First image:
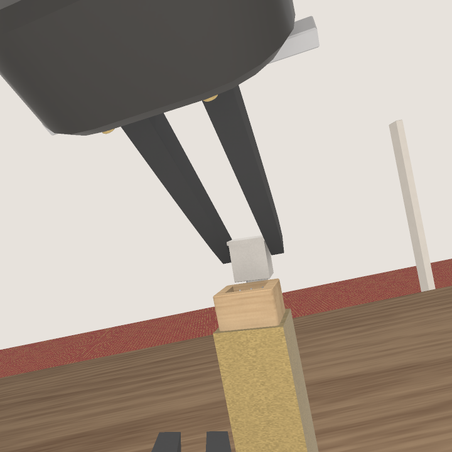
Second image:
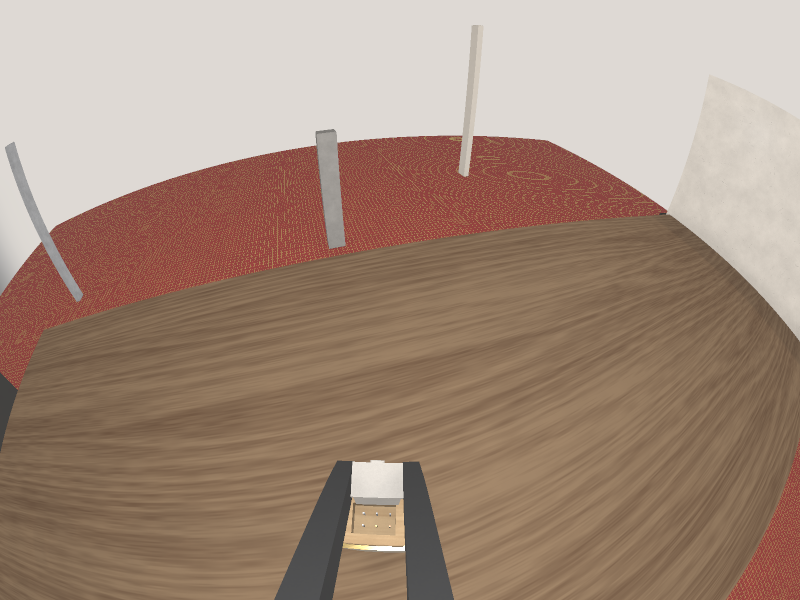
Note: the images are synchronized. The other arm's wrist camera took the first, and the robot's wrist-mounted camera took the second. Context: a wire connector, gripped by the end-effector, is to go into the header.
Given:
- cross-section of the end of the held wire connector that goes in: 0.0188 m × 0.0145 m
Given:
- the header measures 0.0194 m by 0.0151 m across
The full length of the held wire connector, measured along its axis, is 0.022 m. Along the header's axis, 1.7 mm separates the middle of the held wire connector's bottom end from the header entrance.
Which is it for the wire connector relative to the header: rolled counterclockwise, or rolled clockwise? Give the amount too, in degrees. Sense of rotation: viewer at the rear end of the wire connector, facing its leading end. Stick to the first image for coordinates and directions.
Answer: 2 degrees counterclockwise
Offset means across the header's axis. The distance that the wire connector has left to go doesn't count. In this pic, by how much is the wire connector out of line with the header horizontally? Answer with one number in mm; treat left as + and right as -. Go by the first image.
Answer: -4.7 mm
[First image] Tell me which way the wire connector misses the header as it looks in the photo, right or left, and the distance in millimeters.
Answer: Right, 4.7 millimeters
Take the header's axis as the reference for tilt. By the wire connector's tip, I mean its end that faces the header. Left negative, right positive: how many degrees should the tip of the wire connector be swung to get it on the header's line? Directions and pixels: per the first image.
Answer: 2°
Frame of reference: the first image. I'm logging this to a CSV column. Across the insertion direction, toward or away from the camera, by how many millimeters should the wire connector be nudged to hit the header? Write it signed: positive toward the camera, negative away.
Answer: 13.2
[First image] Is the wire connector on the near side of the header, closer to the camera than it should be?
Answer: No
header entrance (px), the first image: [247, 287]
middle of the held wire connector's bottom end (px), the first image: [254, 277]
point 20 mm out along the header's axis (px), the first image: [239, 247]
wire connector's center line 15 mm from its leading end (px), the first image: [250, 250]
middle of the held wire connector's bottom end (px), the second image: [377, 490]
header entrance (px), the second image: [373, 519]
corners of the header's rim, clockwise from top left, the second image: [353, 502], [396, 504], [395, 535], [351, 533]
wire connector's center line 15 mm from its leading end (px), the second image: [377, 483]
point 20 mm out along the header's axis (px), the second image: [371, 513]
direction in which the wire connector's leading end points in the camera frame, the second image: [-0.06, 0.72, 0.69]
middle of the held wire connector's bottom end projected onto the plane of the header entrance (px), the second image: [377, 490]
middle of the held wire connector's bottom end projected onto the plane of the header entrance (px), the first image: [255, 280]
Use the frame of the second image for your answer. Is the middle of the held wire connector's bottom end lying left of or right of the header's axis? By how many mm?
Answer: 1.3 mm right
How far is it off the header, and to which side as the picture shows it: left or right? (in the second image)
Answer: 1.3 mm to the right
